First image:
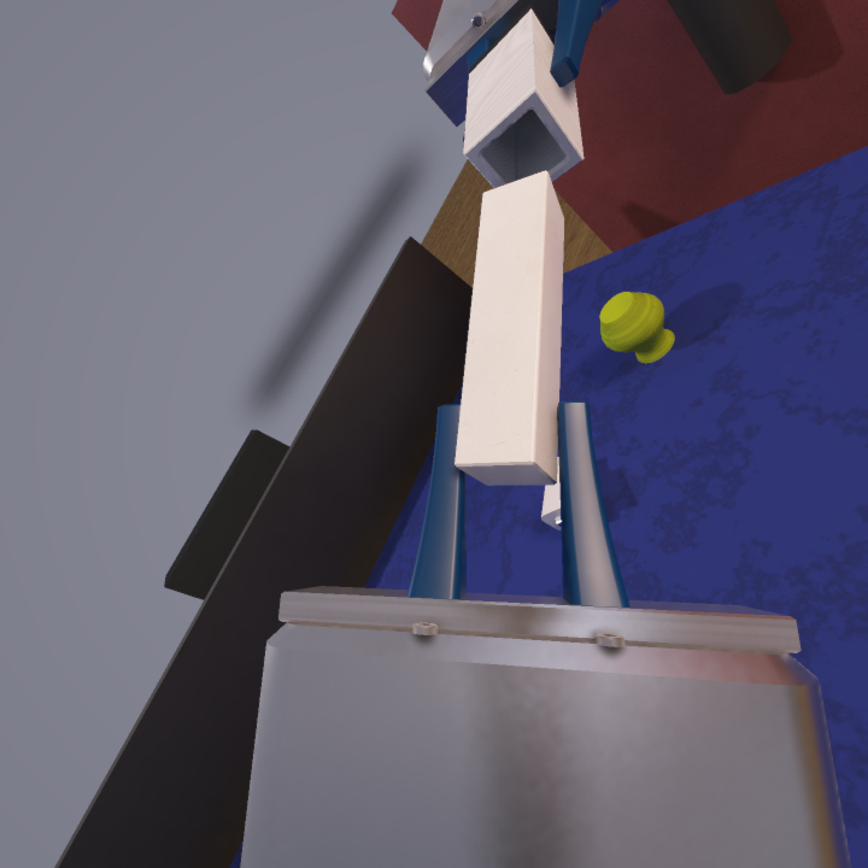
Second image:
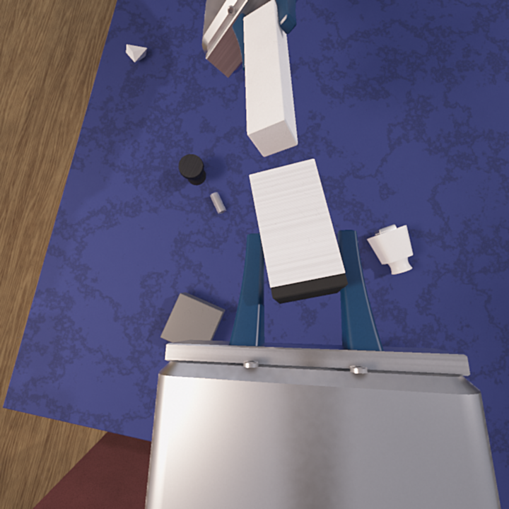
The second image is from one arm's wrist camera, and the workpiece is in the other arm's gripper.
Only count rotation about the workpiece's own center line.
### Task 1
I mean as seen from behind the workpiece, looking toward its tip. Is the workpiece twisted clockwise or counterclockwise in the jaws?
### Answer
Counterclockwise
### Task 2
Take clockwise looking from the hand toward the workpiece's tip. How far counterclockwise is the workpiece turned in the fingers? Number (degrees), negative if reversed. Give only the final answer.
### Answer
20
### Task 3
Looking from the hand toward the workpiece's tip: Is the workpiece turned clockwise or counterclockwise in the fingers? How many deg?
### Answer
20 degrees counterclockwise
